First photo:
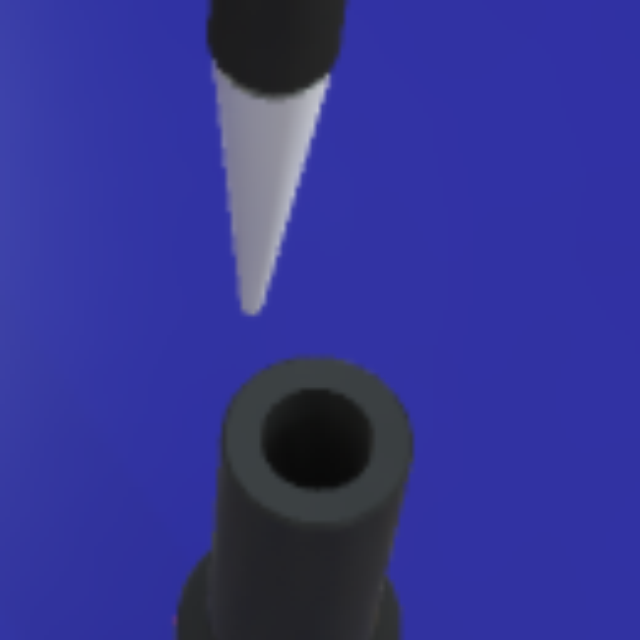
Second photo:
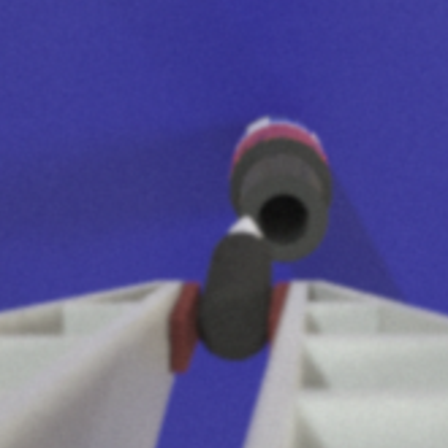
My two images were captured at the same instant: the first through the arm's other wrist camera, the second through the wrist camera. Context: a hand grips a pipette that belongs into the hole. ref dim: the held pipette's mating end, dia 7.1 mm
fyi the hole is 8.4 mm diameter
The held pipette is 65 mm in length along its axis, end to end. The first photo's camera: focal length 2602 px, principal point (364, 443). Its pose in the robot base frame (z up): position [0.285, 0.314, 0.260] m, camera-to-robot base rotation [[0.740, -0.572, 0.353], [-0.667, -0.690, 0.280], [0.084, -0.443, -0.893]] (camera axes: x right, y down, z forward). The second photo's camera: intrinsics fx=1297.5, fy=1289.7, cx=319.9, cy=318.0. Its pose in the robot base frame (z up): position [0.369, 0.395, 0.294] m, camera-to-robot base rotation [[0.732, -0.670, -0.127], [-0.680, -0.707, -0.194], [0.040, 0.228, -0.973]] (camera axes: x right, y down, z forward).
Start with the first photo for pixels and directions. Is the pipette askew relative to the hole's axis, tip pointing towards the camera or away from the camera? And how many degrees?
0°
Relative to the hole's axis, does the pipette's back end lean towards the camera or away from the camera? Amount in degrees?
0°
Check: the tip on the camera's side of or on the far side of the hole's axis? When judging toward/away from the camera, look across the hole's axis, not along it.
Far side
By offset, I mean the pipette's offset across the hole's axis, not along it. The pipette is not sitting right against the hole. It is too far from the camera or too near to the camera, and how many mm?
Too far from the camera, by 1.6 mm.
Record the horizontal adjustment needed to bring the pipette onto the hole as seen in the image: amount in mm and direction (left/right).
5.8 mm right
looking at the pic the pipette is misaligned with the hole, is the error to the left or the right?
to the left
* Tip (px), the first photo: (251, 305)
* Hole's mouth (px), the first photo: (317, 439)
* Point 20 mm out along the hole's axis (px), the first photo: (338, 304)
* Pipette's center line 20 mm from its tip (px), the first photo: (265, 144)
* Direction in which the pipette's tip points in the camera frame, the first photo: [-0.08, 0.44, 0.89]
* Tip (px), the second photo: (246, 222)
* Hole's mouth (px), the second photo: (283, 219)
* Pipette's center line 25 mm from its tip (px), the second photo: (242, 252)
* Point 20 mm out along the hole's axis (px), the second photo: (285, 240)
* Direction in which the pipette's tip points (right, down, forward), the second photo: [-0.04, -0.23, 0.97]
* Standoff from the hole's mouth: 15.6 mm
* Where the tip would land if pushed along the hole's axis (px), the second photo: (247, 206)
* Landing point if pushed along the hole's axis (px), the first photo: (241, 409)
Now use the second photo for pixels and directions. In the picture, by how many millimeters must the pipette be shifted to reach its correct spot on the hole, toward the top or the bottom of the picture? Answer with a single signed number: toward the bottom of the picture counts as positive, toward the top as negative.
+2.1 mm
